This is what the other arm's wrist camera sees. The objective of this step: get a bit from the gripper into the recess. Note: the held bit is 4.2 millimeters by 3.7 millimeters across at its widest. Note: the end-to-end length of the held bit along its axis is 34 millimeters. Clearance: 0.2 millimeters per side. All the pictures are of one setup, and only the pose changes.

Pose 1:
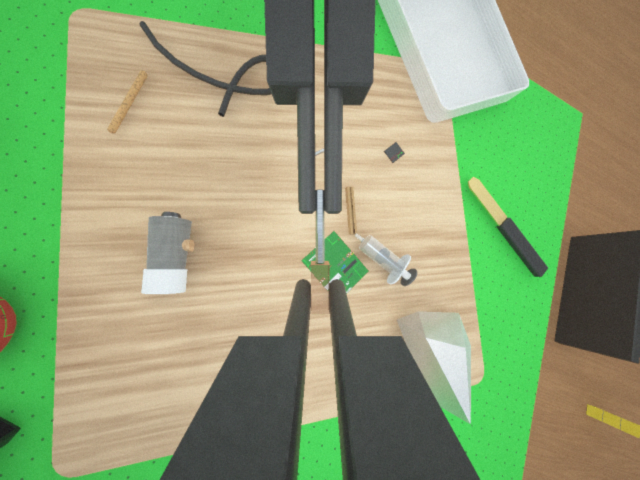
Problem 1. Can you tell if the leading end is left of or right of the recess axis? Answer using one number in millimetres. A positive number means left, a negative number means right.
0.0
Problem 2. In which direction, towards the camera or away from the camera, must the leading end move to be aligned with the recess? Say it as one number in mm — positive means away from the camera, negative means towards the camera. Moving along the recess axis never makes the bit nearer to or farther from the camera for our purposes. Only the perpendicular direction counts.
0.0
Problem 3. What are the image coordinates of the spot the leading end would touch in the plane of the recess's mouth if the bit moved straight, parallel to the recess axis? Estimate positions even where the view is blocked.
(320, 263)
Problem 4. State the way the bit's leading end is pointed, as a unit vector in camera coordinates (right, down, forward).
[0.00, 0.99, 0.15]
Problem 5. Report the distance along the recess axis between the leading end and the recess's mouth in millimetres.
0.2 mm

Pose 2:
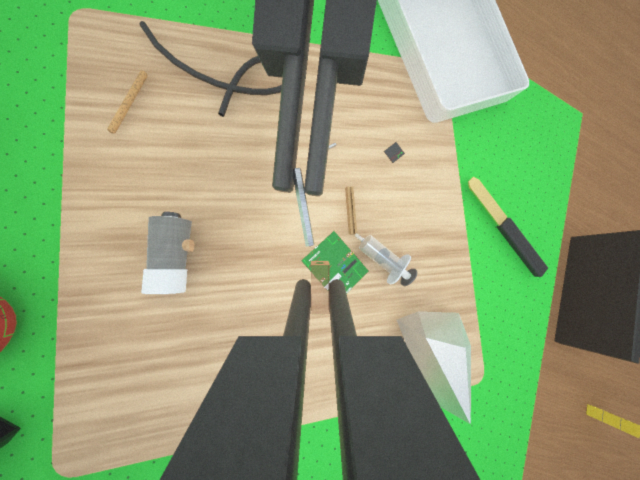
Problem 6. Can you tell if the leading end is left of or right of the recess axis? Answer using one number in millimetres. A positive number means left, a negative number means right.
4.5
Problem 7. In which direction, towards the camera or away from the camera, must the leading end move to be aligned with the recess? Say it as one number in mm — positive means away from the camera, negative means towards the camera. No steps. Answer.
4.9
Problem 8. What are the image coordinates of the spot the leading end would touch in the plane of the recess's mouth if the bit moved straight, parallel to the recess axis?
(310, 265)
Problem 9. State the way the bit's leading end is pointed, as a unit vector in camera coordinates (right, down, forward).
[0.17, 0.97, 0.16]
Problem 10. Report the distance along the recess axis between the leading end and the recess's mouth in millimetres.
9.2 mm

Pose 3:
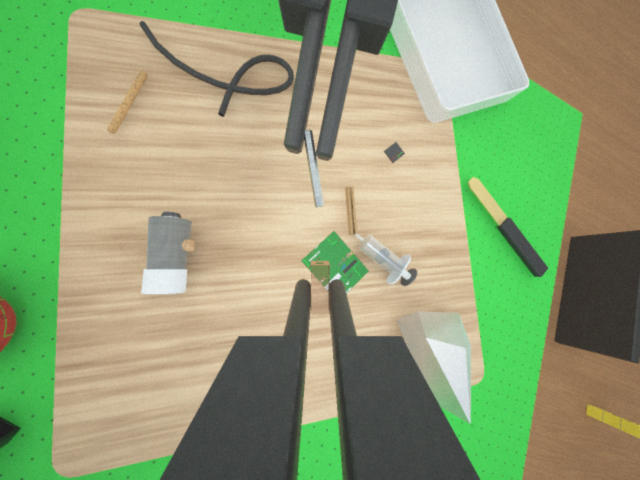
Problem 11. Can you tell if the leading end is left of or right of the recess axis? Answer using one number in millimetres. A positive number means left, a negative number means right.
0.1
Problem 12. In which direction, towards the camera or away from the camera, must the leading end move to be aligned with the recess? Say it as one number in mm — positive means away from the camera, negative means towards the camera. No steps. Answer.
-2.0
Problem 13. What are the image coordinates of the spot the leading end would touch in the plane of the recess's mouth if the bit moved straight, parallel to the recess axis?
(319, 262)
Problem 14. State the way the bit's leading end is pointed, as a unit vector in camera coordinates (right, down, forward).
[0.16, 0.97, 0.16]
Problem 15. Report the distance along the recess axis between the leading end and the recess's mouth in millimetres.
26.4 mm

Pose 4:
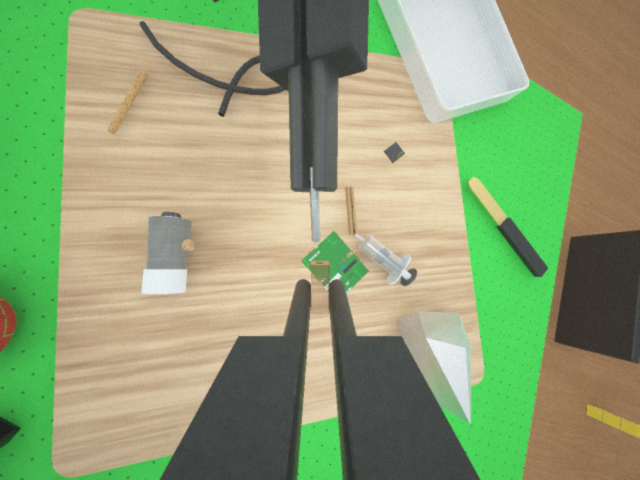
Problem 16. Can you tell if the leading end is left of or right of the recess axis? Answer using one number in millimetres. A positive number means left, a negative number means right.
1.8
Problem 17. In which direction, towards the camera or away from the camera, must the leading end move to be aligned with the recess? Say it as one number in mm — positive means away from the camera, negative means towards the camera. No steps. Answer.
-2.3
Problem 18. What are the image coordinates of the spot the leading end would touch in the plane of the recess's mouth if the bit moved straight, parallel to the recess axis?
(316, 261)
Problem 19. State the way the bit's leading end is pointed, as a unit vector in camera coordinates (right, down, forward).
[0.04, 0.98, 0.19]
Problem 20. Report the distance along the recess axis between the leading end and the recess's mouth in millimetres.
10.1 mm

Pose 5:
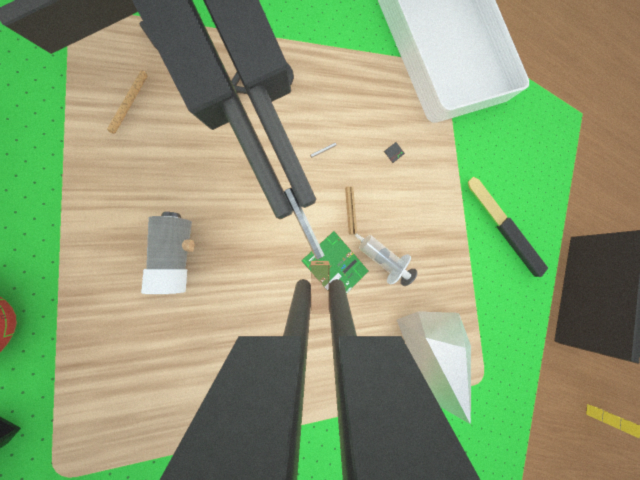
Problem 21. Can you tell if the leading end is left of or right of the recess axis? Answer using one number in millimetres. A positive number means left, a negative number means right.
-0.1
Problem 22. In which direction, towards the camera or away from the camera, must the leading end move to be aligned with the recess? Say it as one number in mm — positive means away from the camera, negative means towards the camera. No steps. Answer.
3.5
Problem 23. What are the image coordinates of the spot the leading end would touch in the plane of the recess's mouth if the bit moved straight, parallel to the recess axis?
(320, 264)
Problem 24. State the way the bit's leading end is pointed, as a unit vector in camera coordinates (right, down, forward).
[0.42, 0.90, 0.13]
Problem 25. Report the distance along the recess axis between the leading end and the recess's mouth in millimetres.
3.4 mm

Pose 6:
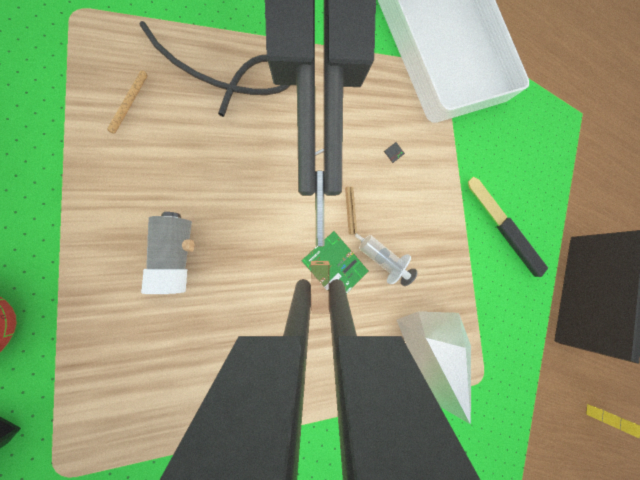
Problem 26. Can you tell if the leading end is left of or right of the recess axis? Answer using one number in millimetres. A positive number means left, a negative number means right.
0.0
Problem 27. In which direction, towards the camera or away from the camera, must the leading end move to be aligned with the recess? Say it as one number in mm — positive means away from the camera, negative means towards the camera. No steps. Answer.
0.2
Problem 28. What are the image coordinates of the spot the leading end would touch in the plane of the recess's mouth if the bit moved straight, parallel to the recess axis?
(319, 263)
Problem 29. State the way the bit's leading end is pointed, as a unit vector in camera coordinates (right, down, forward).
[0.00, 0.99, 0.15]
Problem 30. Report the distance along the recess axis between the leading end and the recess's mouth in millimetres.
8.3 mm

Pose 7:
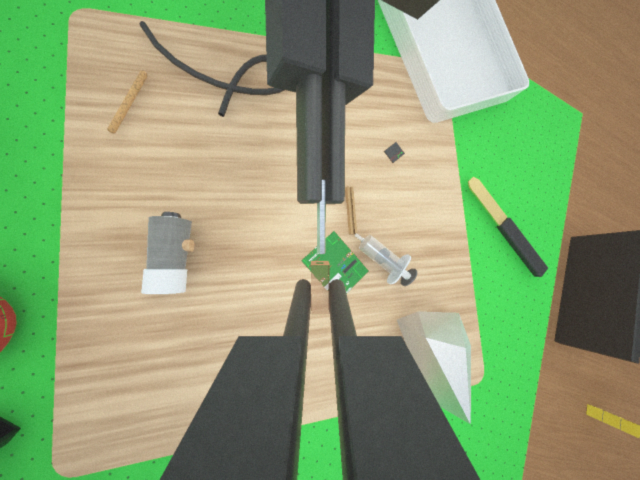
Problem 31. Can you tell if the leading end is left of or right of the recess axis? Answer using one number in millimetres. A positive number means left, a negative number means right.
-0.6
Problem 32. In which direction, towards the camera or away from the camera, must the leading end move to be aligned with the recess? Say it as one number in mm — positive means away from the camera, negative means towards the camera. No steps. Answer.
-0.9
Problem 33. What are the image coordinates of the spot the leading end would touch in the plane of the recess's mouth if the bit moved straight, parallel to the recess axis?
(321, 262)
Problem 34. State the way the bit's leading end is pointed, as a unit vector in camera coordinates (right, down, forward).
[0.00, 0.98, 0.20]
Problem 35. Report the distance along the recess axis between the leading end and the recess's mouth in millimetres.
4.5 mm

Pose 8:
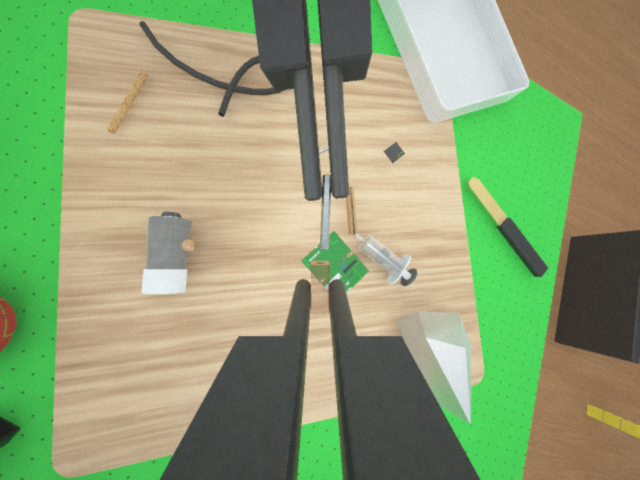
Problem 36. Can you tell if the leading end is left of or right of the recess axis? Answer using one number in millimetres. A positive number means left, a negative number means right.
-2.0
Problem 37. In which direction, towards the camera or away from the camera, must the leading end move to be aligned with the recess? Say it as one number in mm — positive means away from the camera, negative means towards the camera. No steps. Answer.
-0.1
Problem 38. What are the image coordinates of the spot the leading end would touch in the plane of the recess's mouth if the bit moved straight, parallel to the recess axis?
(324, 262)
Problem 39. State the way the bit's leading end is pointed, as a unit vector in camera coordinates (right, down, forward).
[-0.04, 0.99, 0.14]
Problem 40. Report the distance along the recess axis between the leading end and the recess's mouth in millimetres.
6.7 mm
